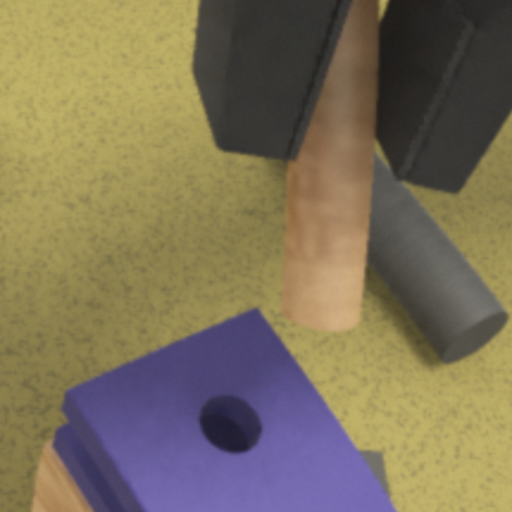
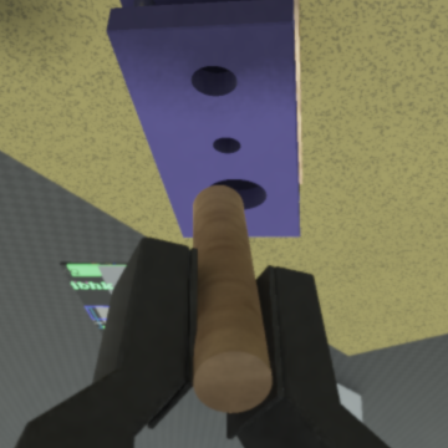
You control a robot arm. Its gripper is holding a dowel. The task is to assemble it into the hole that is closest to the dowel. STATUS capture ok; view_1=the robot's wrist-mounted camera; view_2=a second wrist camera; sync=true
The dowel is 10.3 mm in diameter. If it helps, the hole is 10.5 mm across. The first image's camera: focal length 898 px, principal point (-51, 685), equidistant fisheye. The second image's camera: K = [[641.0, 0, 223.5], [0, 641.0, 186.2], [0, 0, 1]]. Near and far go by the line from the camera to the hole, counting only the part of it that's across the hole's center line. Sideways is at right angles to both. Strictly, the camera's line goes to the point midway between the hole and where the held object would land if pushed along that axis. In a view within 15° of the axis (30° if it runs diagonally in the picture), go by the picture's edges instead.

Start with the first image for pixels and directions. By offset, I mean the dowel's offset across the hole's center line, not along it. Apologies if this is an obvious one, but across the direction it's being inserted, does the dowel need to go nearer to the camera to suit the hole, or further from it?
nearer

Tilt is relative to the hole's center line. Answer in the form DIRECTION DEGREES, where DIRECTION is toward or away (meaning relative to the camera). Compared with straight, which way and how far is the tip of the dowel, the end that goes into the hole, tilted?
toward 24.2

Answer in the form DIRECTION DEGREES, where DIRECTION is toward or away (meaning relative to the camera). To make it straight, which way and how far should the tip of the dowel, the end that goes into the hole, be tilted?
away 24.2

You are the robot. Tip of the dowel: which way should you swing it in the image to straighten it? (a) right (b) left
b

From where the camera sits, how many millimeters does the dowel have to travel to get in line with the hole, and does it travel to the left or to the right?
2 mm, to the left

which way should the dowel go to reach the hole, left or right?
left
